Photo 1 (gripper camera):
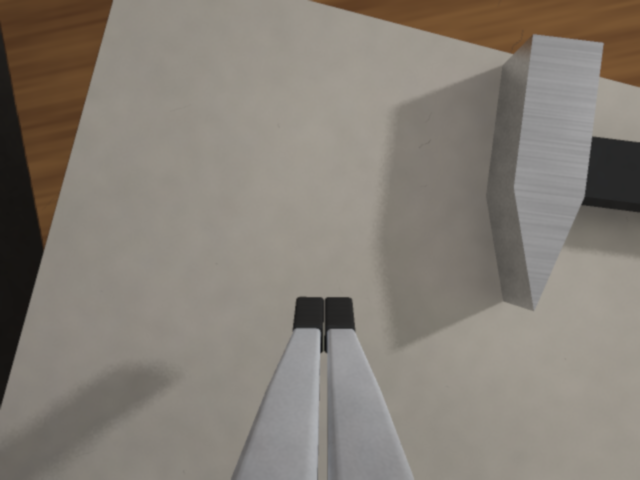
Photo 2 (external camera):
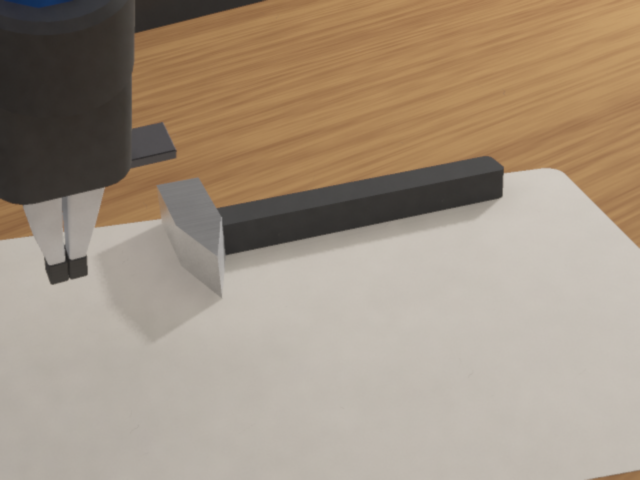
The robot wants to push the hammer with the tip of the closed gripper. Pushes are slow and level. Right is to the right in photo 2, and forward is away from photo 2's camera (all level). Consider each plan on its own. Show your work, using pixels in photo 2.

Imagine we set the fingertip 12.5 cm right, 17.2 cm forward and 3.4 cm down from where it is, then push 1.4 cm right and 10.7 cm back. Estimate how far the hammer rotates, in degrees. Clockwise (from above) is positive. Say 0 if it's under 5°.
Center of mass: (213, 226)
Path: (324, 176) to (351, 255)
Looking along the push, its line passes 7.5 cm left of the center of mass.
Pushing on the left turns it clockwise.
Answer: 47

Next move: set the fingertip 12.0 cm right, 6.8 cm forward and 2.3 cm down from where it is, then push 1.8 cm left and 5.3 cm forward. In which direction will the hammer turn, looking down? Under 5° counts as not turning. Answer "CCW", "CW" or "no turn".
Center of mass: (213, 226)
Path: (315, 236) to (285, 196)
Looking along the push, its line passes 4.9 cm right of the center of mass.
Pushing on the right turns it counterclockwise.
Answer: CCW

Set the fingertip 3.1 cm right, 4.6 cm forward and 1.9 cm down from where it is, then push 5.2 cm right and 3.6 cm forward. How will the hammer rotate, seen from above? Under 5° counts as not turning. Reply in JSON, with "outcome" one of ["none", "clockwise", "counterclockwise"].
Center of mass: (213, 226)
Path: (148, 257) to (248, 221)
Looking along the push, its line passes 2.1 cm right of the center of mass.
Pushing on the right turns it counterclockwise.
Answer: {"outcome": "counterclockwise"}

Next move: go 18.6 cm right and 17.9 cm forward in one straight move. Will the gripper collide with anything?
Path of the gripper's tip: (66, 272) to (416, 118)
Height above the table: 3.9 cm to 3.9 cm
Nothing is in the way.
Answer: No

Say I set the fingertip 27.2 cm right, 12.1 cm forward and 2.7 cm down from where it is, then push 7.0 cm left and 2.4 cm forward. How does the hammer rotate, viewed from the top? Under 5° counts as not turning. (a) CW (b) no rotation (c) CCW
Center of mass: (213, 226)
Path: (567, 189) to (445, 178)
Looking along the push, its line passes 9.6 cm right of the center of mass.
Pushing on the right turns it counterclockwise.
Answer: c
